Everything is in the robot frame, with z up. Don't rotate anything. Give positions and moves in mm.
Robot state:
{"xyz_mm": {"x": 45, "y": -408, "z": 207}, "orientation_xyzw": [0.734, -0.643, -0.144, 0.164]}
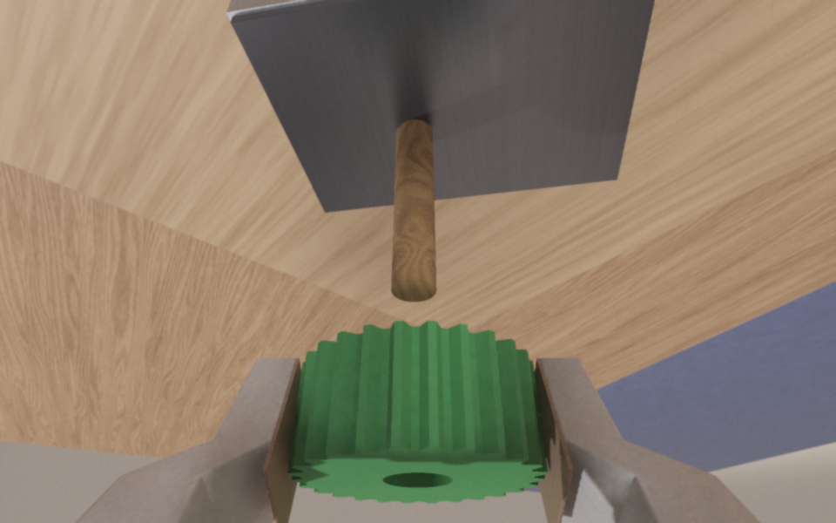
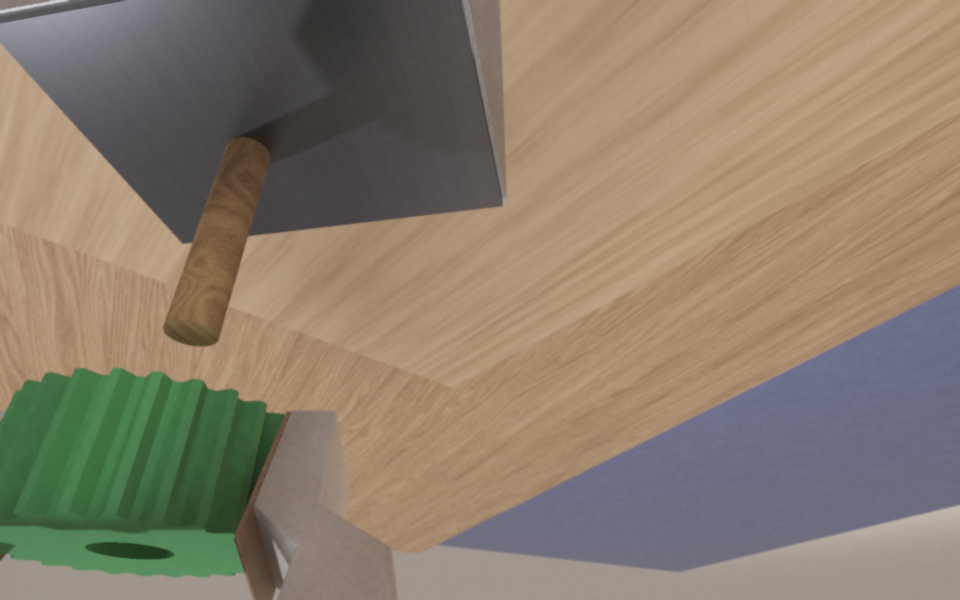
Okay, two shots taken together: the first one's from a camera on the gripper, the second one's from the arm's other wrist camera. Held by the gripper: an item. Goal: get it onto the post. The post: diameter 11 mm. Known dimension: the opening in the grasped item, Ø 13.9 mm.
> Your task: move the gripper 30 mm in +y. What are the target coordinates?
{"x": 45, "y": -378, "z": 207}
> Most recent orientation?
[0.734, -0.643, -0.144, 0.164]
